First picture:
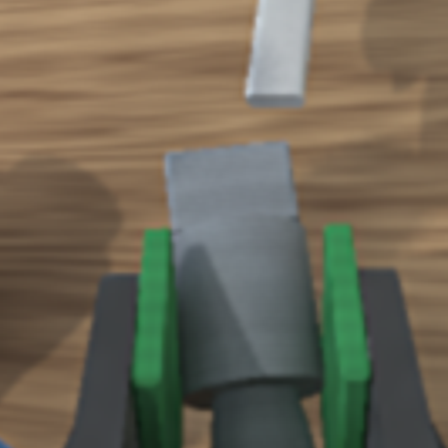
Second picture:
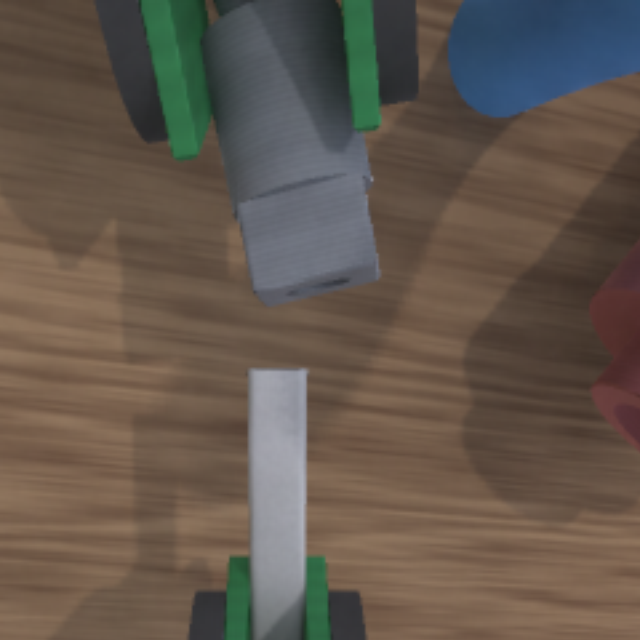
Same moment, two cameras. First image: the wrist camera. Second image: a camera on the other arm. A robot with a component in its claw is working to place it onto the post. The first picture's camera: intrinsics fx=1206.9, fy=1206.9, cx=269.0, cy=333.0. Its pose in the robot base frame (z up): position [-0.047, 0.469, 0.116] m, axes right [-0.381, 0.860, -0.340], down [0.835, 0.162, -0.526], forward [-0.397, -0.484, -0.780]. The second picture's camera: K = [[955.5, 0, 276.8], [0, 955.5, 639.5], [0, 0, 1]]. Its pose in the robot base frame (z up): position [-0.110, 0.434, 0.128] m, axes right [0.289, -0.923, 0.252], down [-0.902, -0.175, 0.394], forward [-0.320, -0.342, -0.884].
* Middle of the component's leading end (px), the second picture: [318, 286]
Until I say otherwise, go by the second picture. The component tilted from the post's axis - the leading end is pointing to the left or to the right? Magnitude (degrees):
Right, 12 degrees
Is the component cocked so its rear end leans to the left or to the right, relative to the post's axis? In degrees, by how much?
Left, 12 degrees
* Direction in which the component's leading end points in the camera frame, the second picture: [0.20, 0.97, 0.14]
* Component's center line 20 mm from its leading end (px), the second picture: [277, 71]
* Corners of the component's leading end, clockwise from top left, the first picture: [163, 151], [288, 138], [286, 175], [168, 187]
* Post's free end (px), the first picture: [274, 101]
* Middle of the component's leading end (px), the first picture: [226, 163]
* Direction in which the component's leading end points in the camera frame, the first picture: [-0.12, -0.95, 0.30]
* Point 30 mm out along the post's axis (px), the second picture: [277, 22]
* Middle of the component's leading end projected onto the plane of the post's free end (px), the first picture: [235, 101]
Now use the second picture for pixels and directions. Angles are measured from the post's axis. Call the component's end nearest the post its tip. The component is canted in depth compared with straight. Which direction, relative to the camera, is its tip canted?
Toward the camera
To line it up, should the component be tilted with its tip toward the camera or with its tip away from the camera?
Tilt it 11° with its tip away from the camera.
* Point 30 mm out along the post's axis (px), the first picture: [242, 365]
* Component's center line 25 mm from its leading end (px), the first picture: [257, 407]
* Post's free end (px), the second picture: [277, 369]
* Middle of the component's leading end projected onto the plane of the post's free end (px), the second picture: [317, 369]
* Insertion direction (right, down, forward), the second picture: [0.00, 0.94, 0.34]
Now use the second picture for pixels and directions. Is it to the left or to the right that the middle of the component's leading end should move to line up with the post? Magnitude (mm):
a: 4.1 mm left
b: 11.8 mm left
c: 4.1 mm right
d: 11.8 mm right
a
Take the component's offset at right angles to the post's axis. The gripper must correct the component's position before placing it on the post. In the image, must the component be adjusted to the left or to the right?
To the left
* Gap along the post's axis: 7.8 mm
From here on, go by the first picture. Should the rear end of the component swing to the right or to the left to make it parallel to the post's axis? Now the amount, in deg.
Left, 14 degrees
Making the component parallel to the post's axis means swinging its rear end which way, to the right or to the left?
Left
